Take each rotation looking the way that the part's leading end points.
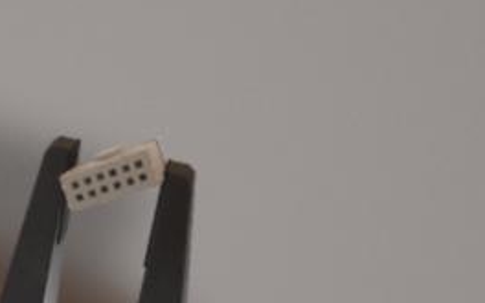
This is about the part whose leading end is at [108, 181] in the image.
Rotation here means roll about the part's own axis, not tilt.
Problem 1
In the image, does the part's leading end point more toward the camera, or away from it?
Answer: Toward
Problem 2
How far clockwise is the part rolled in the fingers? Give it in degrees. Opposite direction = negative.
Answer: 31
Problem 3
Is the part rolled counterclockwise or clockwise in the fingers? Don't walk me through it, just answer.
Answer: Clockwise
